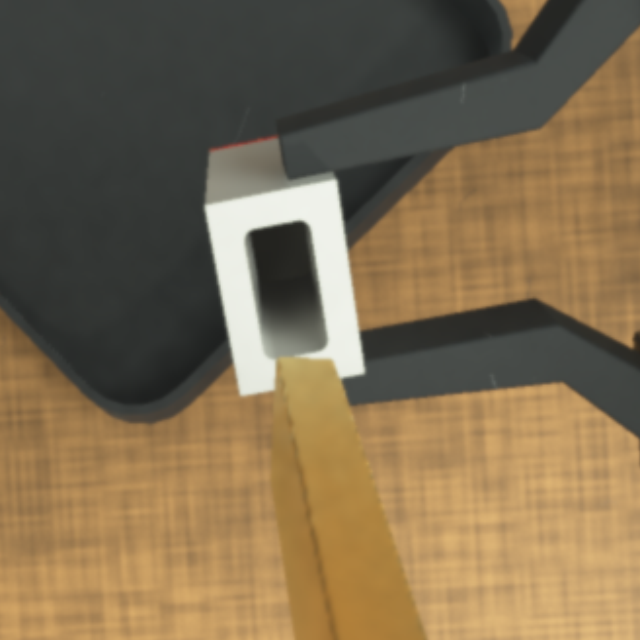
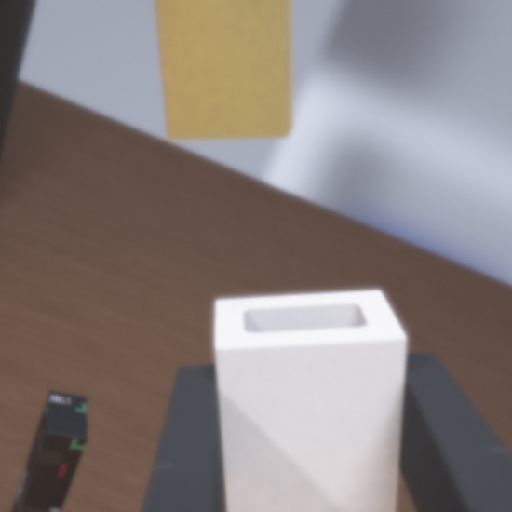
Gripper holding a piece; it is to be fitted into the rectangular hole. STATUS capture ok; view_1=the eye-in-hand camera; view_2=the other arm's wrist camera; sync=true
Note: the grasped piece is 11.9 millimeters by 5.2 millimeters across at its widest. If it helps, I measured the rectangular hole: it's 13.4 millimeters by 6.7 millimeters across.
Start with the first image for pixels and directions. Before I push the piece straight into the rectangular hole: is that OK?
No. Twist the piece 12° counterclockwise, as seen from its rear end. Move the piece 0.8 mm left and 6.9 mm up in the image. Then push it straight in.
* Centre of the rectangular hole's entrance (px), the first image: (286, 291)
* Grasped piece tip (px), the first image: (301, 422)
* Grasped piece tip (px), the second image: (231, 133)
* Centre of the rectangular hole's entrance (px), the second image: (303, 317)
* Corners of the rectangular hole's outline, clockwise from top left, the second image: (242, 308), (358, 302), (370, 327), (243, 334)
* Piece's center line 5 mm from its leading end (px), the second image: (228, 79)
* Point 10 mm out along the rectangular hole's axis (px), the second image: (302, 230)
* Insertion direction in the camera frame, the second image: [0.07, 0.90, 0.44]
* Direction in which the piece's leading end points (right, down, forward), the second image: [0.07, 0.88, 0.46]
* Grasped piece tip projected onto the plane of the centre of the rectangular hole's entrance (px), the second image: (241, 319)
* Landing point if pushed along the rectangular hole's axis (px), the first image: (292, 358)
